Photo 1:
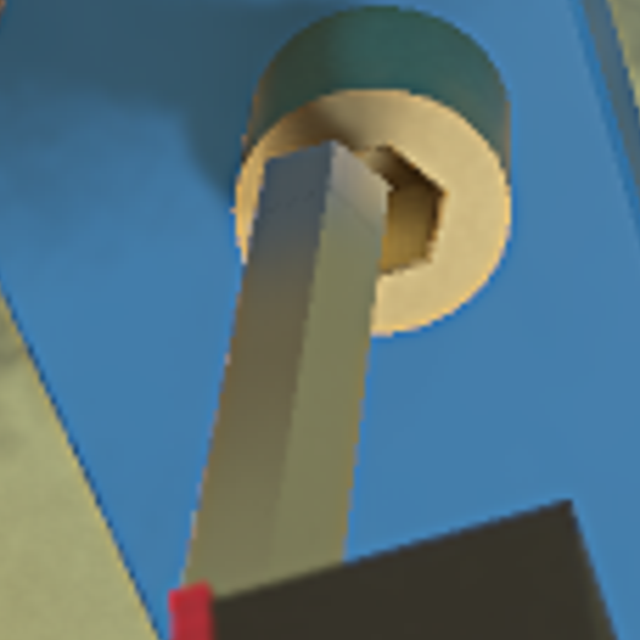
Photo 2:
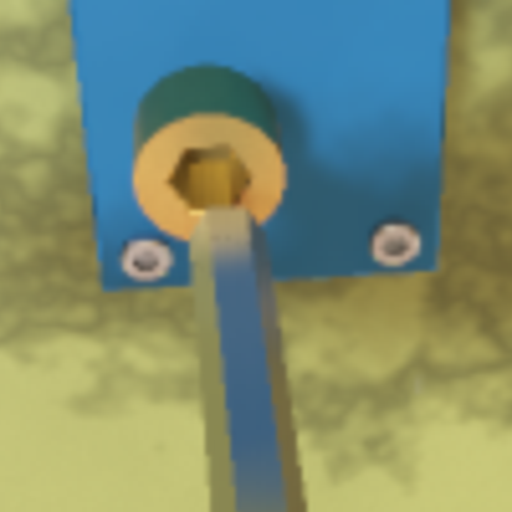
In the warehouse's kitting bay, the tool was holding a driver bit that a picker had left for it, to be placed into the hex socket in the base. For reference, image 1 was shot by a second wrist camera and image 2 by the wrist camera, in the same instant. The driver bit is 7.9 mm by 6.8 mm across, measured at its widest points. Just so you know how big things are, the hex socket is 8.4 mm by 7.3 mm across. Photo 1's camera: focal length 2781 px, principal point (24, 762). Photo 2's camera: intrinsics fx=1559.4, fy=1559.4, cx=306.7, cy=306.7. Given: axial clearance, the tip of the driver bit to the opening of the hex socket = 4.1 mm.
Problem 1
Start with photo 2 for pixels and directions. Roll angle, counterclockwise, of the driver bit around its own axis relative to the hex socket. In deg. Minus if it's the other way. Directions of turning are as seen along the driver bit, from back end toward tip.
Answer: -1
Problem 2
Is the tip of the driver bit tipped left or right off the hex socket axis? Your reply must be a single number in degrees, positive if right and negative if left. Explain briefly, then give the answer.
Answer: Tip at (227, 232)
30 mm back along its center line: (249, 427)
If it were straight, that would be at (243, 428)
The difference has a component of 6.4 px right
At about 11.55 px/mm, that's 6.4 / 11.55 = 0.6 mm
Its back end leans asin(0.6 / 30) = 1° that way, so its tip points left
Final answer: -1
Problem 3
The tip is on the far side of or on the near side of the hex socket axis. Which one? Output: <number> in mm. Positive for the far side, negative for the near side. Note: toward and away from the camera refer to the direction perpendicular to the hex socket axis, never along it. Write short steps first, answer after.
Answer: Photo 2: tip at (227, 232), hex socket at (209, 180)
Photo 1: tip at (320, 199), hex socket at (371, 215)
Let g be the gap along the axis, d the offset away from photo 2's camera, and s the offset to the right in photo 2
s ≈ 1.4 mm
In photo 2 it looks 5.4 mm out along the axis: 0.54 g + 0.84 d - 0.01 s = 5.4
In photo 1 it looks -0.6 mm out along the axis: 0.48 g - 0.8 d + 0.35 s = -0.6
Solving: g = 4.1 mm, d = 3.8 mm
Final answer: 3.8
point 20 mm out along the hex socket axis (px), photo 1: (352, 408)
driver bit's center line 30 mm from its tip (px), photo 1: (269, 516)
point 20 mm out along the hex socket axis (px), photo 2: (217, 297)
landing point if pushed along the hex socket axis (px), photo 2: (225, 210)
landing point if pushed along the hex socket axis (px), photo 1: (324, 163)
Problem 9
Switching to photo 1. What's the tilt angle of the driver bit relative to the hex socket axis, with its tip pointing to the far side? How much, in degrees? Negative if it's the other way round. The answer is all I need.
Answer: 0
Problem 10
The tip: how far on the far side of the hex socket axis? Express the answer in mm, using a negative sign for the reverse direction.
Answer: -2.9
